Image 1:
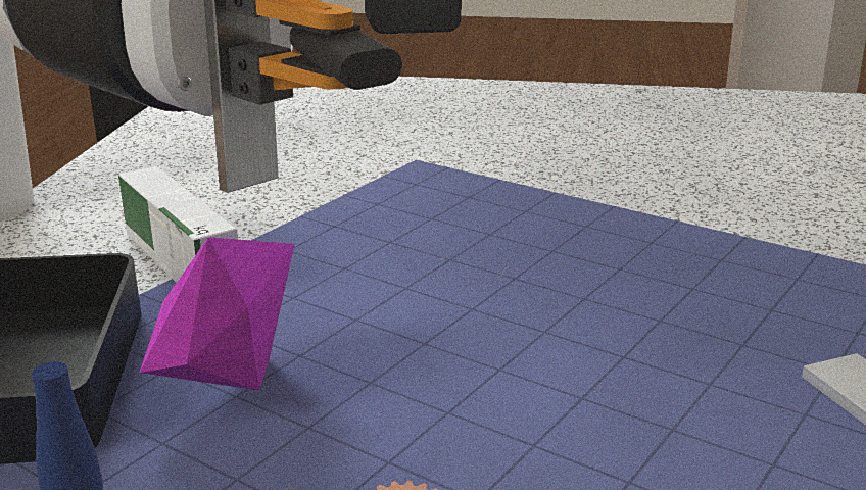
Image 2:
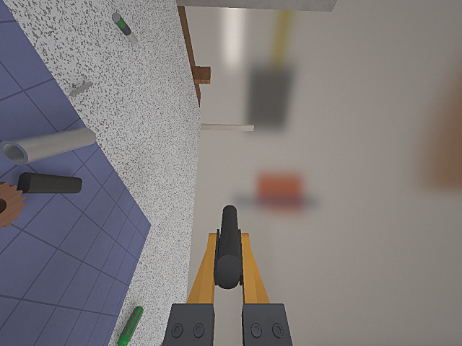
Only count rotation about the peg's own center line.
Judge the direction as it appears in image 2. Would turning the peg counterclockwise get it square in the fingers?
yes
